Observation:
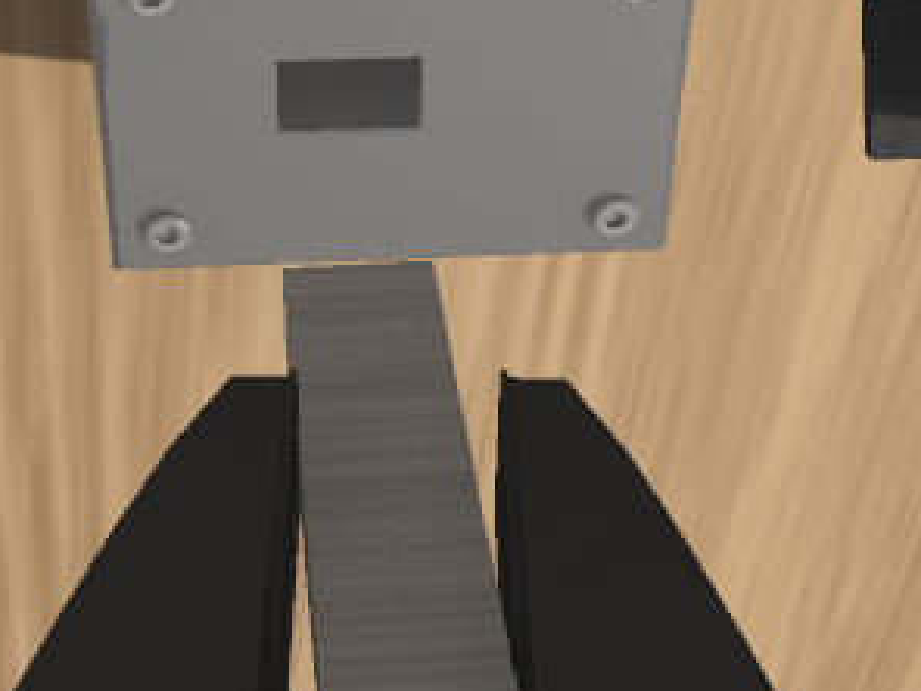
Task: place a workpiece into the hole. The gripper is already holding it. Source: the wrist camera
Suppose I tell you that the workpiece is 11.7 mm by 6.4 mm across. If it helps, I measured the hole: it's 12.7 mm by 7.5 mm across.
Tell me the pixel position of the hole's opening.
(348, 96)

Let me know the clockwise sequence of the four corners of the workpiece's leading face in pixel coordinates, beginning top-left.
(282, 267), (433, 260), (432, 327), (284, 335)

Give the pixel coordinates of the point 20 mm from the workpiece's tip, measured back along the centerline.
(380, 457)

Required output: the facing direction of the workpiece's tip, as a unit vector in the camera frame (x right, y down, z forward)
[-0.09, -0.56, 0.82]

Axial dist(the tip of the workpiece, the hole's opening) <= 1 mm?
No

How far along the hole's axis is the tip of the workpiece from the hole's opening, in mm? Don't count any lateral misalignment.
29.1 mm

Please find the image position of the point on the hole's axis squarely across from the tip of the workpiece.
(368, 304)

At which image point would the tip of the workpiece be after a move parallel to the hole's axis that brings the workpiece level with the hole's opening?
(339, 91)

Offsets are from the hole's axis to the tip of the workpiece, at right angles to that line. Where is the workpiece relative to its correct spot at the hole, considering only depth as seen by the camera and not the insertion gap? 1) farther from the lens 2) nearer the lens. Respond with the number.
2

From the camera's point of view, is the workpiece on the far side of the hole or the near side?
The near side

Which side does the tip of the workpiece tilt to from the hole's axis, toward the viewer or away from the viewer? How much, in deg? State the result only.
5 degrees away

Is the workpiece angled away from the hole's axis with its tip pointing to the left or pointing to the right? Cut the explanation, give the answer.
Left

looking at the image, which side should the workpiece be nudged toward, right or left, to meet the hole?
right

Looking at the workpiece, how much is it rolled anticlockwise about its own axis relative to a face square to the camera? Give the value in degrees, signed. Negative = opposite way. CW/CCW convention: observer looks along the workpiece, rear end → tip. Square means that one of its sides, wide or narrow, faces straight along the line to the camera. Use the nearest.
-6

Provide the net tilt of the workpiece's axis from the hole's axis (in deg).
5
